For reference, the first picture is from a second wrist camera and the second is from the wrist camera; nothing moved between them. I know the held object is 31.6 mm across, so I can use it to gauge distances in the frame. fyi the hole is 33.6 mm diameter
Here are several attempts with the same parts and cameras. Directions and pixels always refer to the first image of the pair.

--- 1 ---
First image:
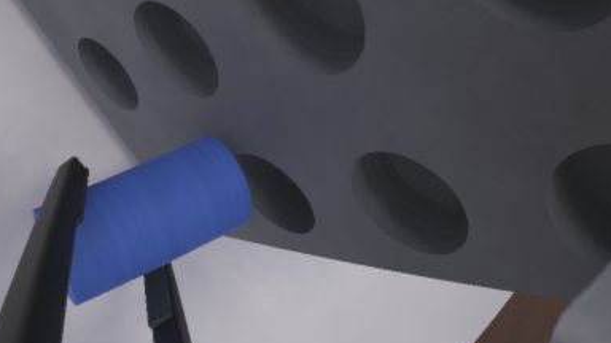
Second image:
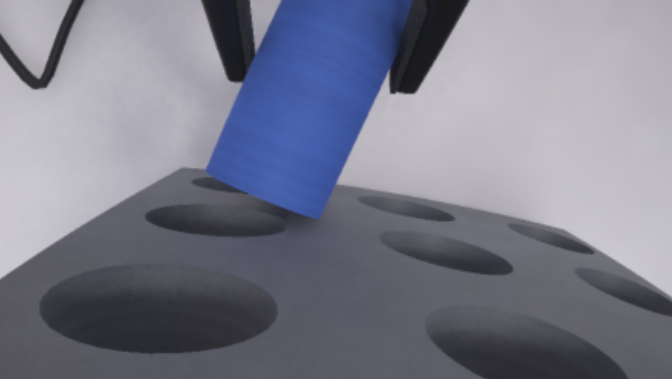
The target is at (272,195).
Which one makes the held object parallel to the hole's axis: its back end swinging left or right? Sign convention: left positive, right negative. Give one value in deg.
-17.1
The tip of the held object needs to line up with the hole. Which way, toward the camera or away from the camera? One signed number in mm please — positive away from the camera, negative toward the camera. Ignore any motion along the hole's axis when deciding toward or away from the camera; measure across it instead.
-8

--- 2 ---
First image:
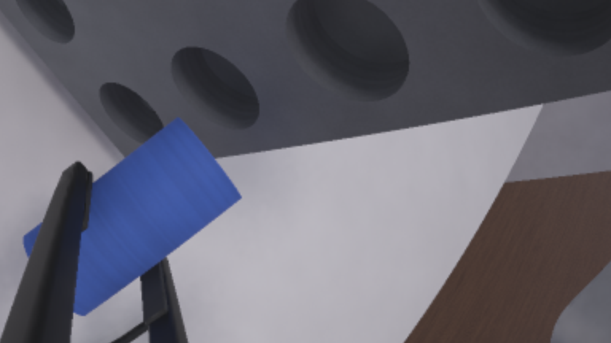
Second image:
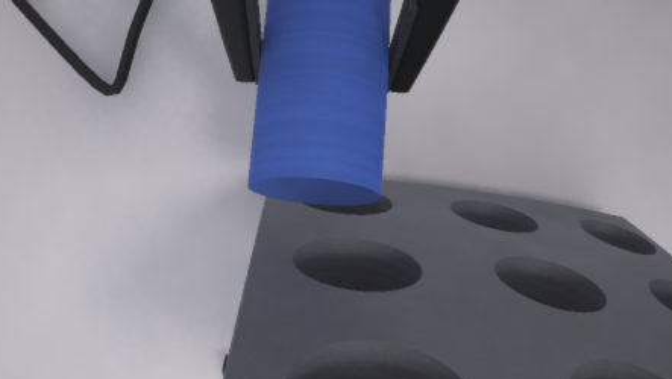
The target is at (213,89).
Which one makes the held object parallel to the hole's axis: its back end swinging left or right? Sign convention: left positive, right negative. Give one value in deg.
-11.5
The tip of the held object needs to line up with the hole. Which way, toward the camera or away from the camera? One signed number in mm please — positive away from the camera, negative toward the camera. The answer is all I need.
-2

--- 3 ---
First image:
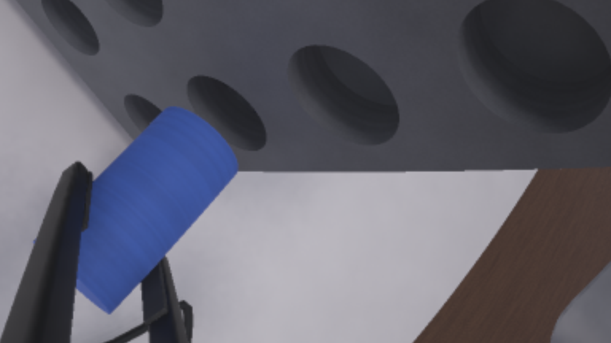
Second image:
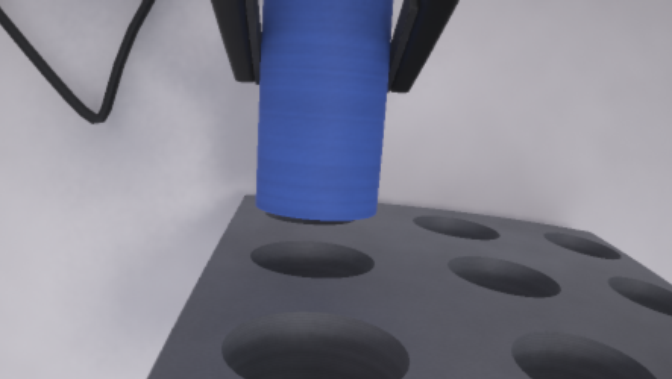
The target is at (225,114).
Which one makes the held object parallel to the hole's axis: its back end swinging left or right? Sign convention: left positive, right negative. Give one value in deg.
0.0
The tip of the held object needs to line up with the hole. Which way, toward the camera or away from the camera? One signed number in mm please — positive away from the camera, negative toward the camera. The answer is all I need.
0

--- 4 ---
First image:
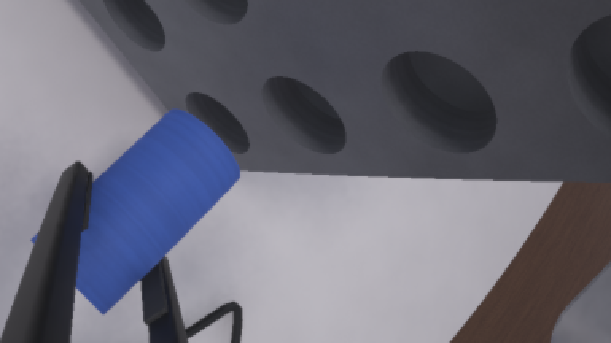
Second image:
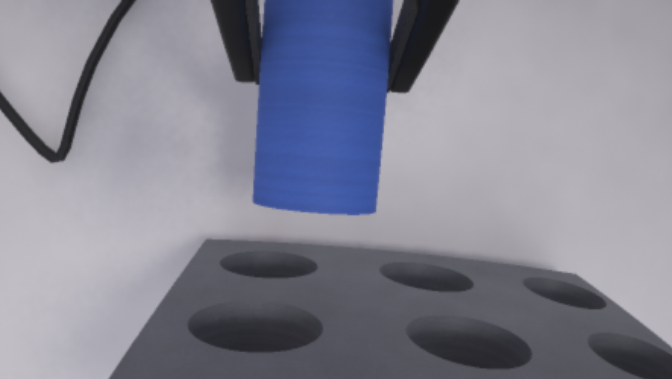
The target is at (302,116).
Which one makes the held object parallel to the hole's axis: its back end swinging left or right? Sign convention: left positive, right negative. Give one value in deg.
-1.6
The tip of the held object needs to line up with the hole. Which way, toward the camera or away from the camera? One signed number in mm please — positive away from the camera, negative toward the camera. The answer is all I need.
-8
